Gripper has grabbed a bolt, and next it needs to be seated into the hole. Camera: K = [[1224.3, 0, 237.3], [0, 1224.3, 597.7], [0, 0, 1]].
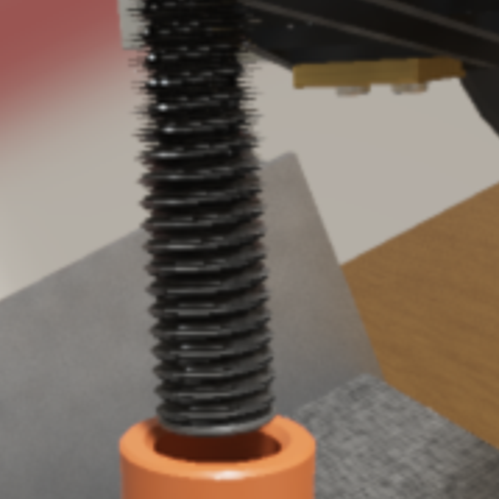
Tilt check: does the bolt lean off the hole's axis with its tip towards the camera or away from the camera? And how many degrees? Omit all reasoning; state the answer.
towards, 3°
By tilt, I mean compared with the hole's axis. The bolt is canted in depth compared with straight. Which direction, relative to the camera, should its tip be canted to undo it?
Away from the camera
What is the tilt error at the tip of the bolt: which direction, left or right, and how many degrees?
Right, 4°
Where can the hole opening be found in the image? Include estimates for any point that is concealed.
[217, 438]
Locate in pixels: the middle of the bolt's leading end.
[217, 420]
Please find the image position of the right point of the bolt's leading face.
[276, 417]
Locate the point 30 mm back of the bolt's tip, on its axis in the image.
[190, 10]
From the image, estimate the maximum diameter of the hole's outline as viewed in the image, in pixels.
129 px
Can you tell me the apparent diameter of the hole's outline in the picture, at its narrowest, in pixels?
44 px
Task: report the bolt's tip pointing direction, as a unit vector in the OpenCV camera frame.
[0.06, 0.91, 0.41]
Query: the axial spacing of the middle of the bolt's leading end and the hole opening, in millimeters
1.5 mm
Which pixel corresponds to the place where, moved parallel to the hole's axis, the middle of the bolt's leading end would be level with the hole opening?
[217, 438]
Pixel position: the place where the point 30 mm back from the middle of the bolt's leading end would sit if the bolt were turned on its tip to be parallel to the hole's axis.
[216, 10]
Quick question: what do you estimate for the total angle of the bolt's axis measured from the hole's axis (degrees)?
4°
